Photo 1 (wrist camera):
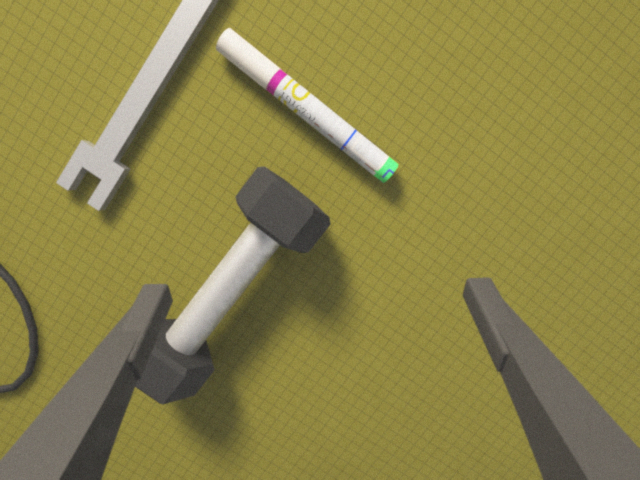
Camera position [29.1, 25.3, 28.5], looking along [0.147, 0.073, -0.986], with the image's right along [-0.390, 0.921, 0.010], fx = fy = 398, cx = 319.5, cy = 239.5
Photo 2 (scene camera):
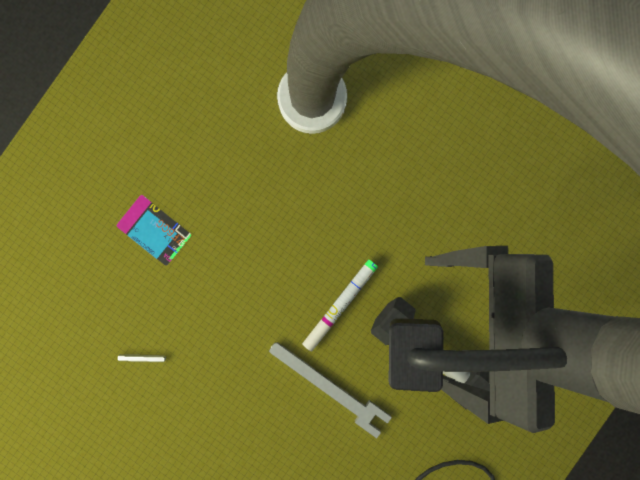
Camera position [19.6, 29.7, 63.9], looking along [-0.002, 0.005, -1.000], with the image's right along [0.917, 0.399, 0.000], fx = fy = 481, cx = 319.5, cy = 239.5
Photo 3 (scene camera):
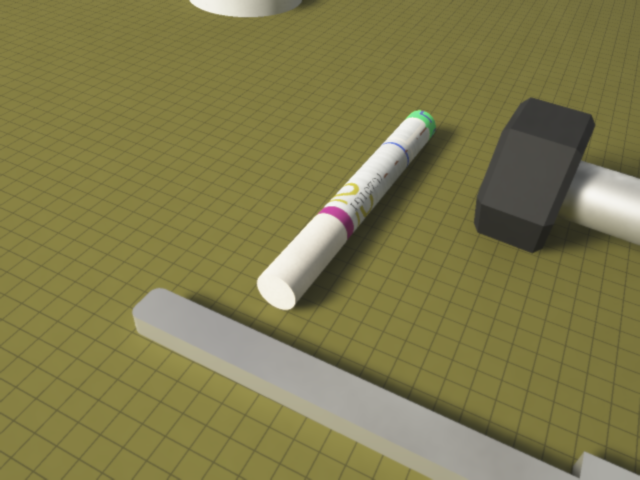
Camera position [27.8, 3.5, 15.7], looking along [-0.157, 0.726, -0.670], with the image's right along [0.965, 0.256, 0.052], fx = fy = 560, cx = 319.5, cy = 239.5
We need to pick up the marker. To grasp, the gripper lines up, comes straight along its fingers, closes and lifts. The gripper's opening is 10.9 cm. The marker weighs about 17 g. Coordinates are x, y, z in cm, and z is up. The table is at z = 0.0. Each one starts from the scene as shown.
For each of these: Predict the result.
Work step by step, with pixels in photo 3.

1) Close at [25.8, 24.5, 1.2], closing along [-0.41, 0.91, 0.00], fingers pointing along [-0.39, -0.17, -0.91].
Open fingertips: [354, 111] and [412, 255]
Their height above the table: 1.2 cm
Way in: clear.
The fingers overlap it by 0.6 cm from their tips.
They meet a corner or a slope.
That's too steep for friction to hold.
Answer: It slips out of the fingers as they lift.

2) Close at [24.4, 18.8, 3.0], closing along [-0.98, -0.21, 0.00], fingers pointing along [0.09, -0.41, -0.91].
Open fingertips: [167, 199] and [468, 221]
Their height above the table: 3.0 cm
Way in: clear.
Between the pads: nothing. They close 1.4 cm short of it.
Answer: The fingers miss it, and close on air.

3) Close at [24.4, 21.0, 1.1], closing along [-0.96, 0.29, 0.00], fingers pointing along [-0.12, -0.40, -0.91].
Open fingertips: [225, 169] and [454, 267]
Their height above the table: 1.1 cm
Way in: clear.
The fingers overlap it by 0.7 cm from their tips.
Width at the pads: 1.4 cm
Once gripped, the pads press on it about 15° from head-on.
Weight: about 17 g
Center of mass: [361, 193]
The pads can hold that.
Answer: It's held firmly, and lifts cleanly.
